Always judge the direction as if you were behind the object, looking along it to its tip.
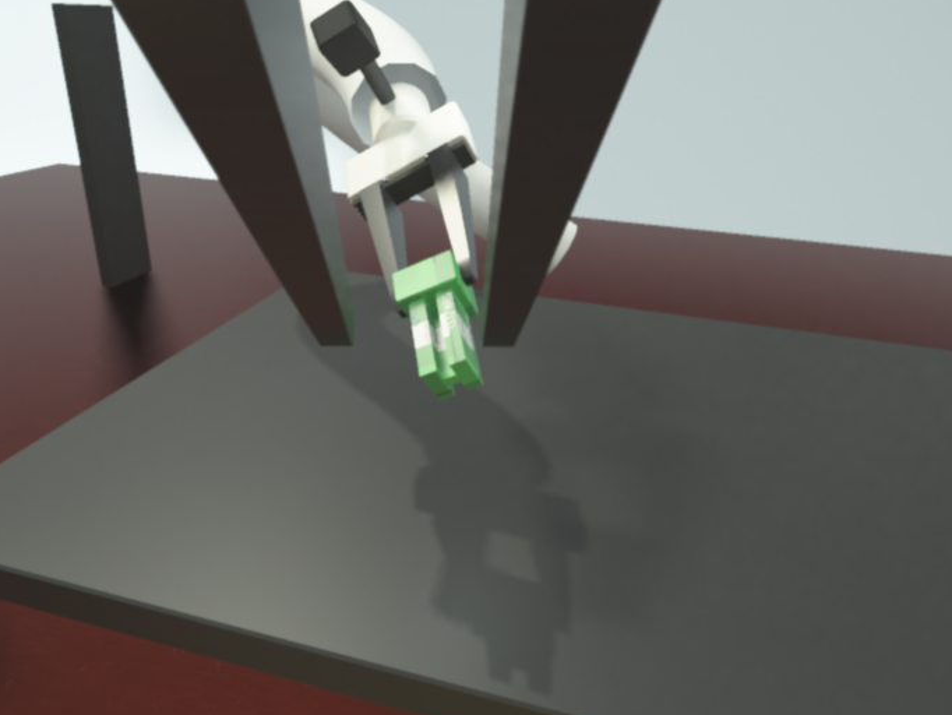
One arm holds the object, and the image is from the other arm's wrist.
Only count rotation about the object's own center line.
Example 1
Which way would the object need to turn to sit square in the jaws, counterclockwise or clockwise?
clockwise
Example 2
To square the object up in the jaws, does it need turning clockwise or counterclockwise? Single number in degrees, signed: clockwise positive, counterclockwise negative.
4
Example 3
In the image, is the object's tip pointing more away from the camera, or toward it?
toward
